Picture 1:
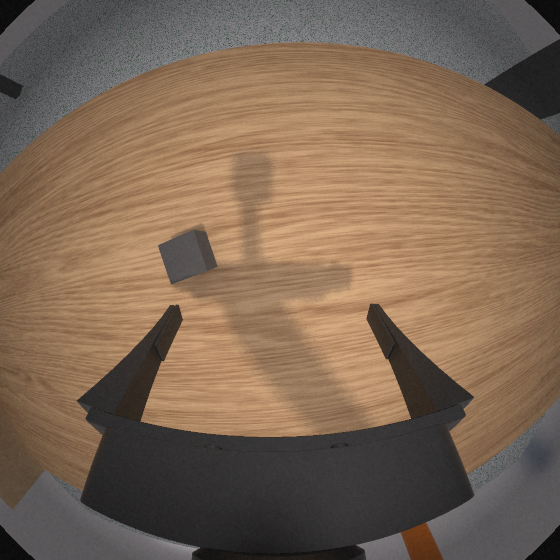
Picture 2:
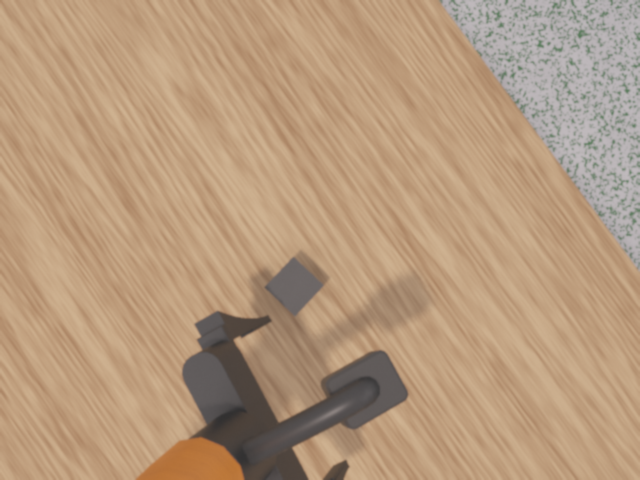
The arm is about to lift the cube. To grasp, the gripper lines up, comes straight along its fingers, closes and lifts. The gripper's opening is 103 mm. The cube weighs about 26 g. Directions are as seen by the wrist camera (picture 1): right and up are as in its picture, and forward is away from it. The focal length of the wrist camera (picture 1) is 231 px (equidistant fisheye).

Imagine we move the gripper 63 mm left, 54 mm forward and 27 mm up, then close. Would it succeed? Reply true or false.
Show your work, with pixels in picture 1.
Open fingertips: (141, 268) and (261, 267)
Their height above the table: 11 mm
Way in: clear.
The fingers overlap it by 22 mm from their tips.
Width at the pads: 33 mm
Once gripped, the pads press on it about 10° from head-on.
Weight: about 26 g
Center of mass: (189, 256)
The pads can hold that.
Answer: true

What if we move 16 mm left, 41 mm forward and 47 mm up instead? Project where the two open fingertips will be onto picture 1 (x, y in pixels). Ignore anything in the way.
(184, 239) and (325, 237)

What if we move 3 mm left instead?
(176, 312) and (363, 311)
